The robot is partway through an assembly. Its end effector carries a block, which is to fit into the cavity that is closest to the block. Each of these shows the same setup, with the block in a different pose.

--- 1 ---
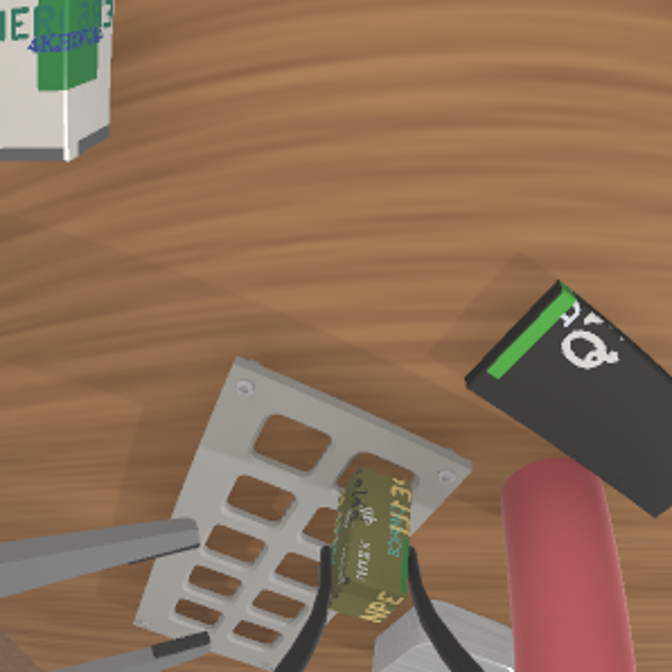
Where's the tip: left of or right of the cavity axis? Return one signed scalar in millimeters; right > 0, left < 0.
0.4

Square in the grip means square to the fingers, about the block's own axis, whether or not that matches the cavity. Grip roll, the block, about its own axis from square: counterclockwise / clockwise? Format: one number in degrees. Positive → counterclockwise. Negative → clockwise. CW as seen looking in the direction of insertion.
-20

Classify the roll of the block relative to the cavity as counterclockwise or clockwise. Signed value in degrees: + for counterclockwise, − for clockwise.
4
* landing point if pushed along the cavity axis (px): x=375, y=485
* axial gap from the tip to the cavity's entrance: 2.7 mm

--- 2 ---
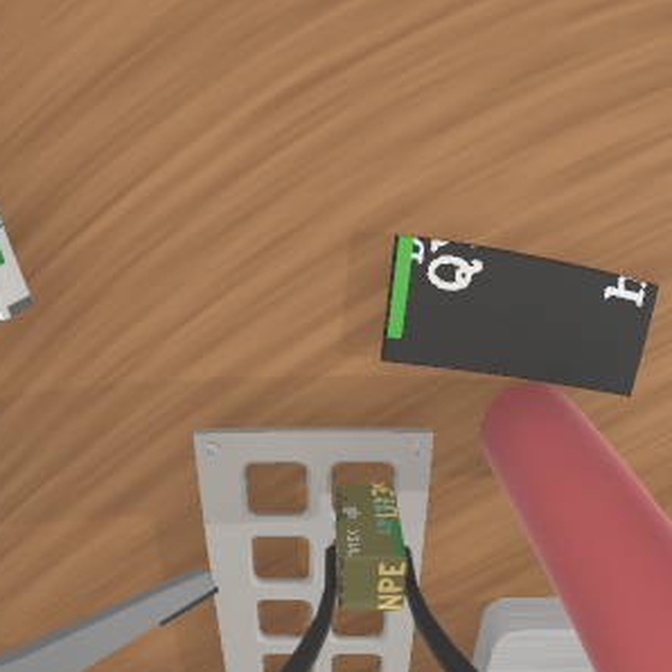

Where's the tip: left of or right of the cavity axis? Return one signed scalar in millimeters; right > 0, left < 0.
0.0

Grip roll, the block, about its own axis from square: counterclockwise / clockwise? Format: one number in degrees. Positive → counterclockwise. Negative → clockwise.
0

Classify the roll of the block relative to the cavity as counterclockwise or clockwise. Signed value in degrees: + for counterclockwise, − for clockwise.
0
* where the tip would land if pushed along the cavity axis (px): x=362, y=492
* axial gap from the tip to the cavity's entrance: 10.0 mm

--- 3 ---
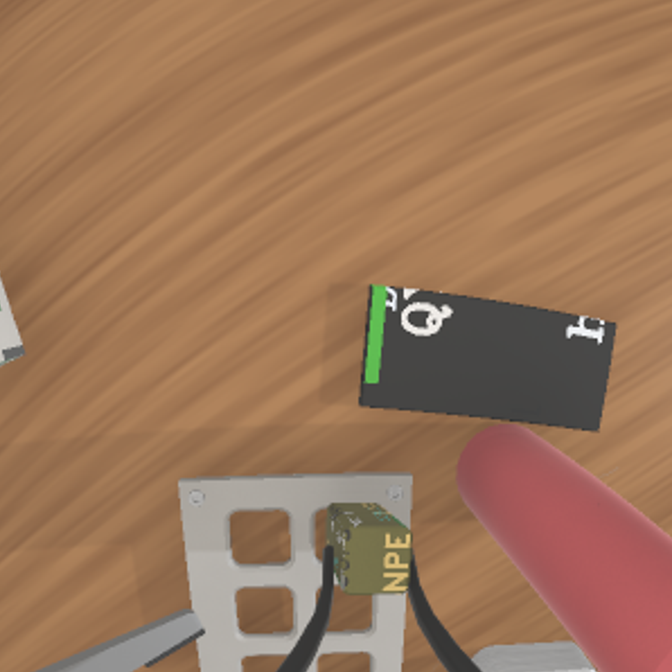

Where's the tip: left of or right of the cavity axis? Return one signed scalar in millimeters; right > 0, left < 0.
3.2

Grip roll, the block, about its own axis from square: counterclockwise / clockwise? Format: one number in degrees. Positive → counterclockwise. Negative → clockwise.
-2

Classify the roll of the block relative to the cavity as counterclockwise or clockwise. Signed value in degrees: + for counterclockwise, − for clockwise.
-3
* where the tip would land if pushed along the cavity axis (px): x=351, y=522
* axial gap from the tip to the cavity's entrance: 6.9 mm

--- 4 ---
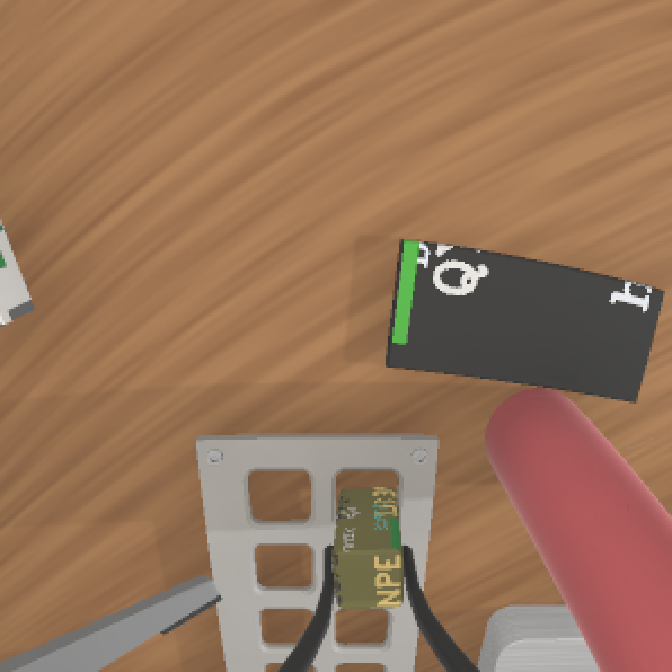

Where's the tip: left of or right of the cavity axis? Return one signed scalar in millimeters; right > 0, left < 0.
0.3

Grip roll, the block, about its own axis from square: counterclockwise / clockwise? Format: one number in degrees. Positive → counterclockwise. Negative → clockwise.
5

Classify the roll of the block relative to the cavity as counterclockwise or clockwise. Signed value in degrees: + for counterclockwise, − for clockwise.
5
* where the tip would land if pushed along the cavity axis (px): x=368, y=501
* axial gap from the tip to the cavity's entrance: 7.0 mm

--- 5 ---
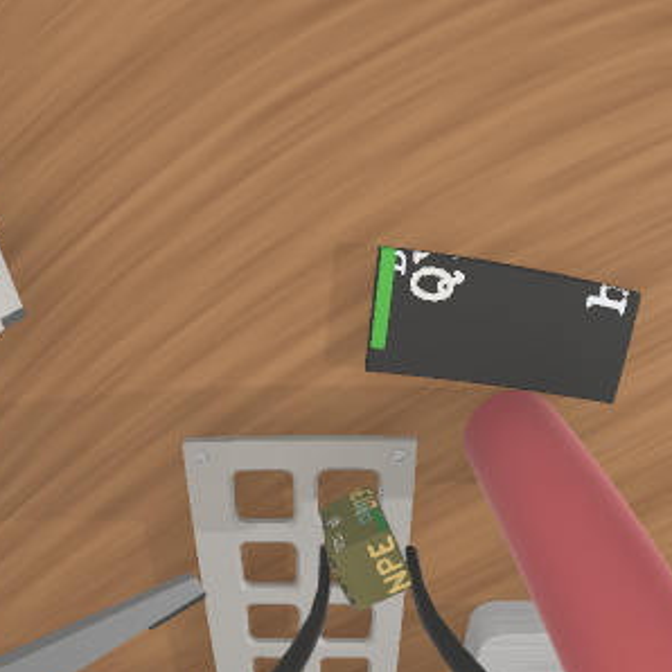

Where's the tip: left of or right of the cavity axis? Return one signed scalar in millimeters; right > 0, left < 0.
2.0

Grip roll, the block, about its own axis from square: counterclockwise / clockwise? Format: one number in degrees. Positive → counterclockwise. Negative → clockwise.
25

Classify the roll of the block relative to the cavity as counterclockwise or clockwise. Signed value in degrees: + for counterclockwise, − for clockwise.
25
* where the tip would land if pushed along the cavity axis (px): x=354, y=500
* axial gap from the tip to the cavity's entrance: 12.6 mm

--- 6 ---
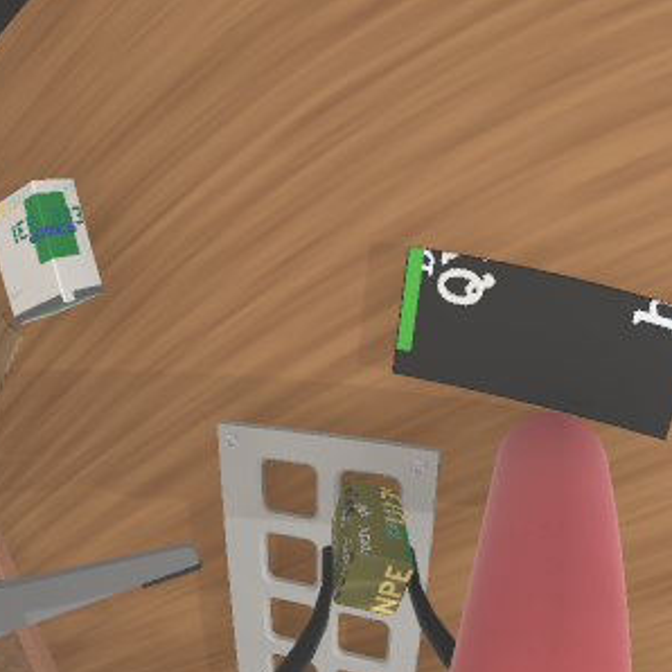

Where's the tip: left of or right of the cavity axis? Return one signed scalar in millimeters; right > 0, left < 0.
1.4

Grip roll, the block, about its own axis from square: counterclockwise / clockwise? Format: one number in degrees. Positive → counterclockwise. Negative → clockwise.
-16

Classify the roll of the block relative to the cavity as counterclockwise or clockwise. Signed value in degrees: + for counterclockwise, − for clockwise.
-16
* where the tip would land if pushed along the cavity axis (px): x=371, y=498
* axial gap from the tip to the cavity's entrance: 7.0 mm

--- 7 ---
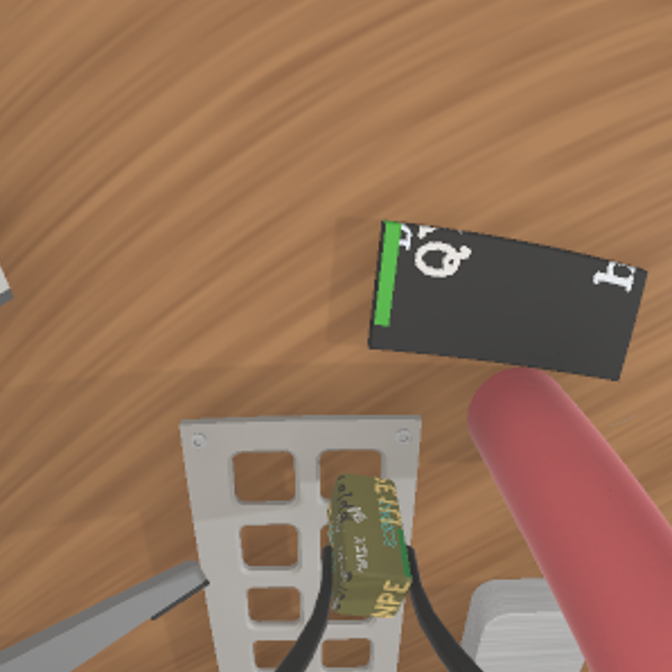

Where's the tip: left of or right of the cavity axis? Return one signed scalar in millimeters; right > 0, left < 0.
2.2

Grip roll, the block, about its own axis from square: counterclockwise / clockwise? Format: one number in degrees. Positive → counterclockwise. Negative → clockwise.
-13

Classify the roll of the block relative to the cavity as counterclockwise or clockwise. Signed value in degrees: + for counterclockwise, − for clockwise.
-12
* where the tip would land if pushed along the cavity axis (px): x=357, y=476
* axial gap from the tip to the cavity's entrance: 12.3 mm

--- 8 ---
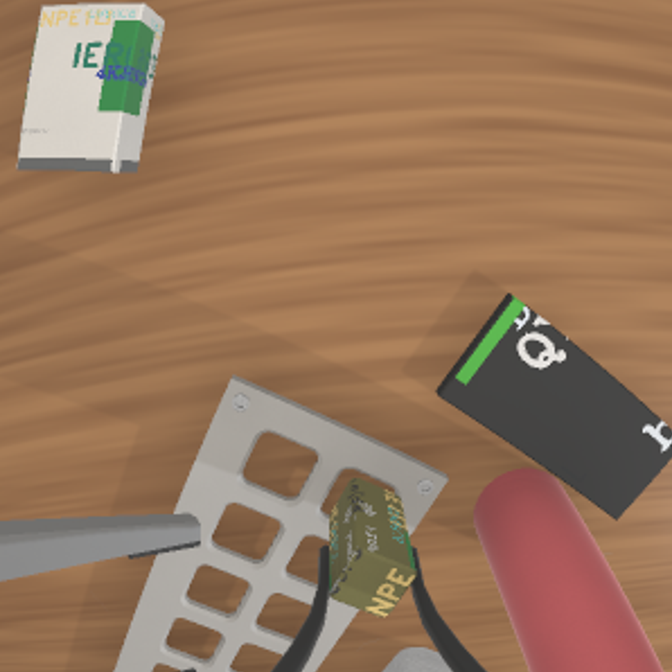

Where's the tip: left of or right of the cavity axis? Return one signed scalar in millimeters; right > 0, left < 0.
2.0

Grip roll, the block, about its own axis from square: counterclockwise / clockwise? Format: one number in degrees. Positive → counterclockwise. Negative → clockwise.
-26

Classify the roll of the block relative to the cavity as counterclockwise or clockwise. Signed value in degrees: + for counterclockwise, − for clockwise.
1
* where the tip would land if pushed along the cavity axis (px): x=363, y=495
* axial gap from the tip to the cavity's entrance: 7.6 mm
